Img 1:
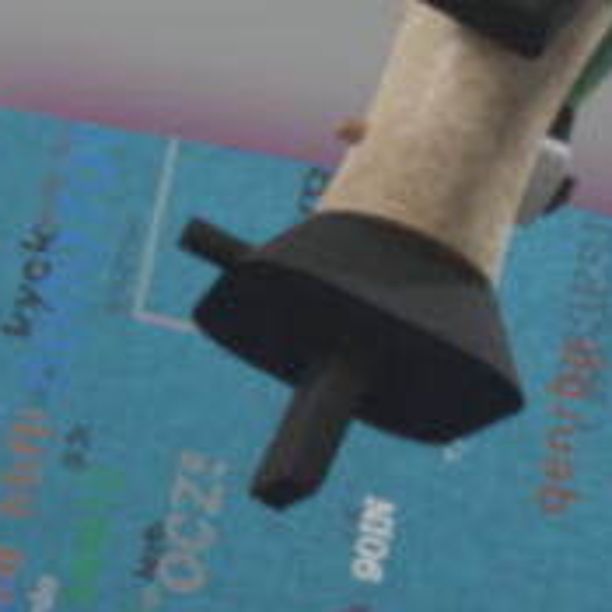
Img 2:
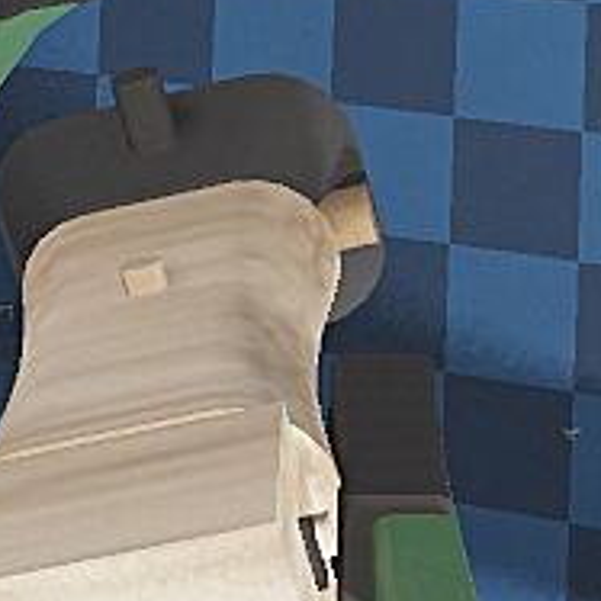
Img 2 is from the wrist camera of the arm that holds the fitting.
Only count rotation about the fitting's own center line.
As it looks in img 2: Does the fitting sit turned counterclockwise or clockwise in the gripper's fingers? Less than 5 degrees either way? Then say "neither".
Counterclockwise
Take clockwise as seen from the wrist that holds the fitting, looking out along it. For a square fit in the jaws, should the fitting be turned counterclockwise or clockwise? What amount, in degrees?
Clockwise, 15 degrees
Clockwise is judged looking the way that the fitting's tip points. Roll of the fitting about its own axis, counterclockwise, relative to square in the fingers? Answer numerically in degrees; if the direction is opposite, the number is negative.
15
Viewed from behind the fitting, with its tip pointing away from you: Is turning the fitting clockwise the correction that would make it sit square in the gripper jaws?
Yes
